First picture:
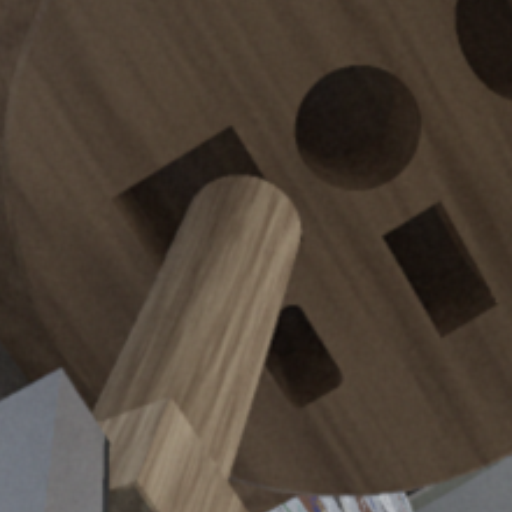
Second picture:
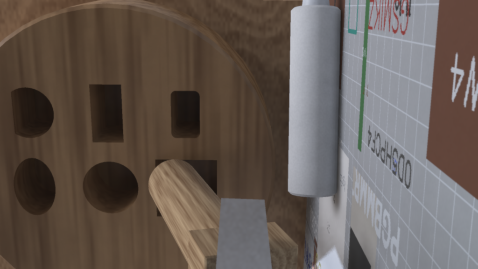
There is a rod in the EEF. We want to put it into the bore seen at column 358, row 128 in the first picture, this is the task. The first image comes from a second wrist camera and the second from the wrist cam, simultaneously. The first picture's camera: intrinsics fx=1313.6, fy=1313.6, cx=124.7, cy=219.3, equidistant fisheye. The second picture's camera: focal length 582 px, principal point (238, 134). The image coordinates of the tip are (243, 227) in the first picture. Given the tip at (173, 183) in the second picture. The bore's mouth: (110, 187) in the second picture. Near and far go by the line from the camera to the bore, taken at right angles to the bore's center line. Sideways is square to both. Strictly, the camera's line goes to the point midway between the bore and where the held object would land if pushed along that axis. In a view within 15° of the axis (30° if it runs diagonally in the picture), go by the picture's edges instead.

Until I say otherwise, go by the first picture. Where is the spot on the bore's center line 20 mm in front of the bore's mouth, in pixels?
(375, 150)
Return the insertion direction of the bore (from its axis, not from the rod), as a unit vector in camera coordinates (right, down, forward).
[0.00, -0.28, 0.96]
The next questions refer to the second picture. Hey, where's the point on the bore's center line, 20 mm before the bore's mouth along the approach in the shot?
(101, 204)
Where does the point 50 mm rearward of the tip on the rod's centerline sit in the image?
(200, 222)
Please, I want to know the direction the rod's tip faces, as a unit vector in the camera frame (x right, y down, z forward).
[-0.32, -0.24, 0.92]
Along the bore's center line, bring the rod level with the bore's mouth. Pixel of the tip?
(174, 180)
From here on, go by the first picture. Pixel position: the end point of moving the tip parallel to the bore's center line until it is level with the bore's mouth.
(242, 221)
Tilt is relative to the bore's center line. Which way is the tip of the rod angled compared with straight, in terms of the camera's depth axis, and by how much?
Toward the camera, 3°
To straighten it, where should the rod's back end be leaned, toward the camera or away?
It should be leaned toward the camera.
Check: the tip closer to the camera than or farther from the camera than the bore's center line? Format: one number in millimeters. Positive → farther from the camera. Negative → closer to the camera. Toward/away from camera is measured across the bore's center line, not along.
7
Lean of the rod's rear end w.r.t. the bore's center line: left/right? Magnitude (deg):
Left, 19°
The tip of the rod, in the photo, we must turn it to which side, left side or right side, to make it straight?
left
